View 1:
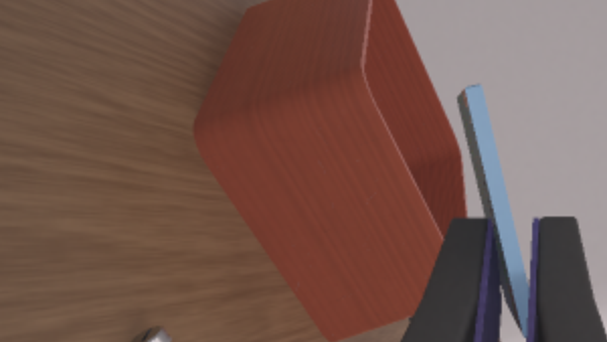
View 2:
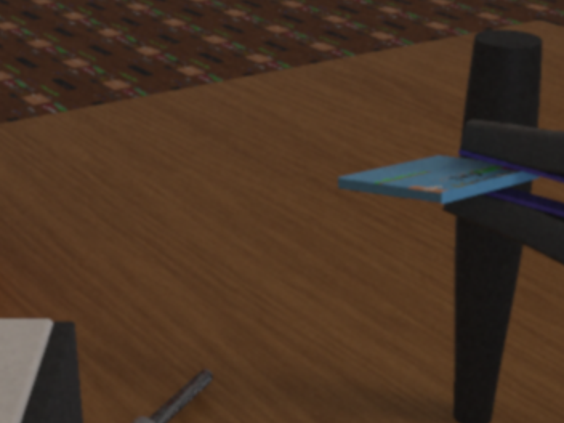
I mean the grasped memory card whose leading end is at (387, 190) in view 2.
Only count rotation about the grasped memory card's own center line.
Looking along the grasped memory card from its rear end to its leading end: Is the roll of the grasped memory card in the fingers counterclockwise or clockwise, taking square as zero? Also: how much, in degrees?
clockwise, 10°

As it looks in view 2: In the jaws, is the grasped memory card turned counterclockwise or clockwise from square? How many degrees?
counterclockwise, 10°
